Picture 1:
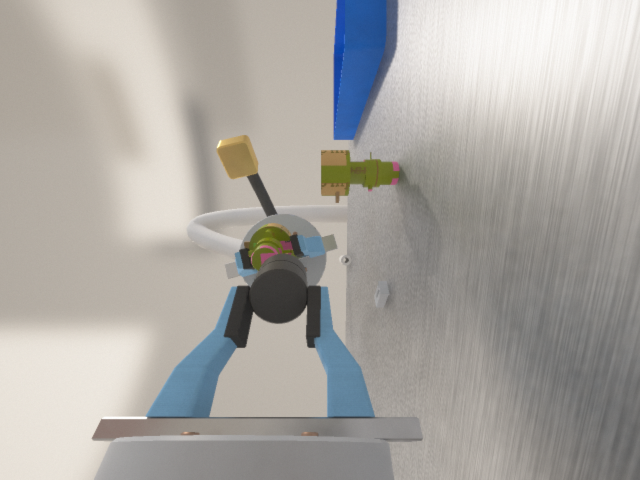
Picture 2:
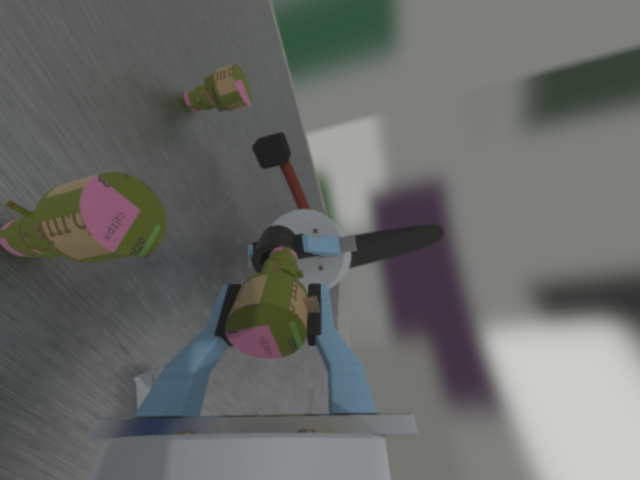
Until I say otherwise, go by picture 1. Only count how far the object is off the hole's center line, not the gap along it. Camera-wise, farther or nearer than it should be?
Nearer
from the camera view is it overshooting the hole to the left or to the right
to the left
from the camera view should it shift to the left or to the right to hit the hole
to the right
